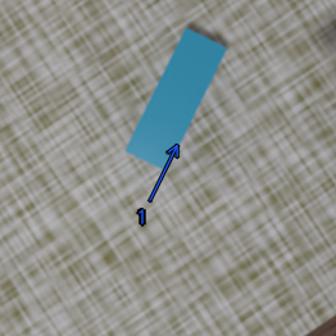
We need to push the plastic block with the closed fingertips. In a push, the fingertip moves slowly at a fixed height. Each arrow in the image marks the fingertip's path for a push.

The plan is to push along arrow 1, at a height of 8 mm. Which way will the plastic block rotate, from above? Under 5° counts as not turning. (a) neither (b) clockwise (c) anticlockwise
c
